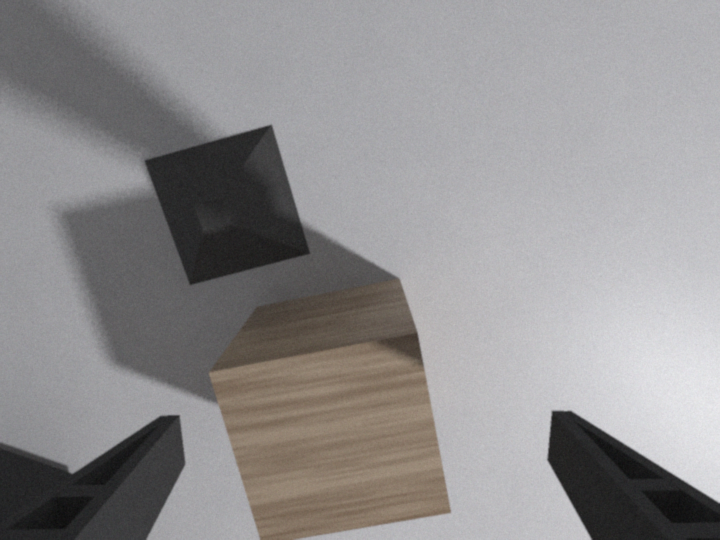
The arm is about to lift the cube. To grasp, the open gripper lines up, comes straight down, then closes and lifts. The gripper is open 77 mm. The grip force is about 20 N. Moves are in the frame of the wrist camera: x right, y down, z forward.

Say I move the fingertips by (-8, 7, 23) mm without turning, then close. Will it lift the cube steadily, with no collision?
Yes.

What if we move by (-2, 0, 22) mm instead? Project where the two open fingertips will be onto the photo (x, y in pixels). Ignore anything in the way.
(209, 407) and (506, 404)

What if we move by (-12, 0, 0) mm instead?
(128, 439) and (494, 435)

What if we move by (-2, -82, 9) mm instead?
(191, 71) and (525, 65)

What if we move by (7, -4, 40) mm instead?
(259, 375) and (516, 372)

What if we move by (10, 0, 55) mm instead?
(278, 377) and (509, 374)

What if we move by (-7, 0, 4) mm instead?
(160, 432) and (509, 428)
